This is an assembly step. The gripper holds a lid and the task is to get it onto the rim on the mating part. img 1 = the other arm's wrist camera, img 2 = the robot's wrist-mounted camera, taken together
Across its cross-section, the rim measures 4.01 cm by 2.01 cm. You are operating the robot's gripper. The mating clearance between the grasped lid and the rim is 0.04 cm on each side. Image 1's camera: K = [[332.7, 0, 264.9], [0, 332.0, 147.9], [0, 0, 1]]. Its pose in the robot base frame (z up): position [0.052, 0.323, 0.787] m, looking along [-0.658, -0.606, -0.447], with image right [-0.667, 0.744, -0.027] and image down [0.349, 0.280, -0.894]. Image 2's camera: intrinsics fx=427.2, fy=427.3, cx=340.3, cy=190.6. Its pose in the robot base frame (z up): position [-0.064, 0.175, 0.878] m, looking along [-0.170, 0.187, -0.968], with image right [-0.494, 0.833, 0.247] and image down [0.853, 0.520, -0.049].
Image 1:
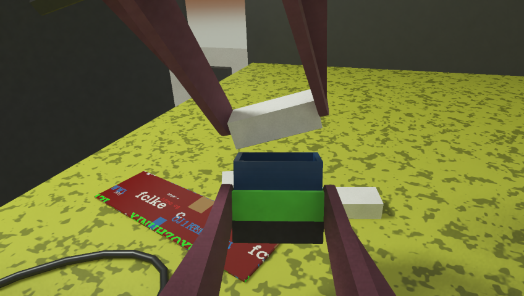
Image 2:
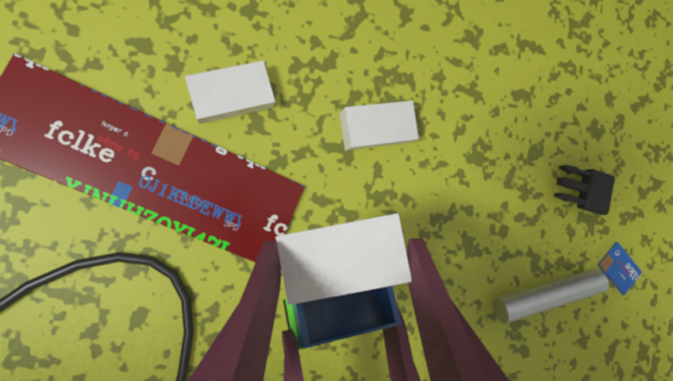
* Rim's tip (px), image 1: (277, 156)
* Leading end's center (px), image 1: (278, 131)
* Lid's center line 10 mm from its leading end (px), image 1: (273, 113)
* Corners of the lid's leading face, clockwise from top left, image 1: (240, 133), (316, 114), (322, 128), (236, 149)
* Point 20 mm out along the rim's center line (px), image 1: (278, 114)
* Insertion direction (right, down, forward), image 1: [0.00, 0.98, 0.20]
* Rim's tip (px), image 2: (348, 309)
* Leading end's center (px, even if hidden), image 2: (343, 255)
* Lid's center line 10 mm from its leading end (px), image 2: (343, 258)
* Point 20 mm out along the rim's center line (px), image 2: (361, 306)
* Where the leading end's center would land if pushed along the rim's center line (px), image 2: (338, 259)
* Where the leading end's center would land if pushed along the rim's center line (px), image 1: (278, 148)
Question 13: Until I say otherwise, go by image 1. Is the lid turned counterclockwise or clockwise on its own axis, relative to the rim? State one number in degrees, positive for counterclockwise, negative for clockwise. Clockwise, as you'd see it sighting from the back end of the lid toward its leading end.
-1
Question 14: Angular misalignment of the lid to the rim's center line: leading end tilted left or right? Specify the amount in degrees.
Right, 15 deg
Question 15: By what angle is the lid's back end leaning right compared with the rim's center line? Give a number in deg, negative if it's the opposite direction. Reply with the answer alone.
-15
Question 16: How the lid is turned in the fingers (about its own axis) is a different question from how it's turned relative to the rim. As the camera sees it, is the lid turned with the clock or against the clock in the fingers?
against
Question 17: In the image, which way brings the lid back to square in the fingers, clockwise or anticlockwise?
clockwise
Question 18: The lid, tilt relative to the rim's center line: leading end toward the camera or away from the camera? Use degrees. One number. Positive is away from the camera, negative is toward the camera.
11
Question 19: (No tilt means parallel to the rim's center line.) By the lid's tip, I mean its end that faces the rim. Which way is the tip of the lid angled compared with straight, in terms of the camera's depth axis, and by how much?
Away from the camera, 11°
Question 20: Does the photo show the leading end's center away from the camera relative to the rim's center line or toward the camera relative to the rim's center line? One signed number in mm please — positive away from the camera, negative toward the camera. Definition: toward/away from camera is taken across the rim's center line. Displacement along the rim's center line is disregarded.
20.1
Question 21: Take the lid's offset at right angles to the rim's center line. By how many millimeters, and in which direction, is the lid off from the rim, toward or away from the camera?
20.1 mm away from the camera
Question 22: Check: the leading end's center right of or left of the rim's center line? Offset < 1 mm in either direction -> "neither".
neither
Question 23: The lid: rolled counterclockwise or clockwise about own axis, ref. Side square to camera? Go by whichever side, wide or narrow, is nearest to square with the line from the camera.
Clockwise
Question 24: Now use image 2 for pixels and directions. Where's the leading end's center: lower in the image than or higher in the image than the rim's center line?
Higher
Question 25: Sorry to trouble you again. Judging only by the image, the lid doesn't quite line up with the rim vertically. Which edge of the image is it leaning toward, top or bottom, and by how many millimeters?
Top, 19.6 mm
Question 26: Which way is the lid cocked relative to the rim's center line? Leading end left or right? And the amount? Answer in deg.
Right, 12 deg
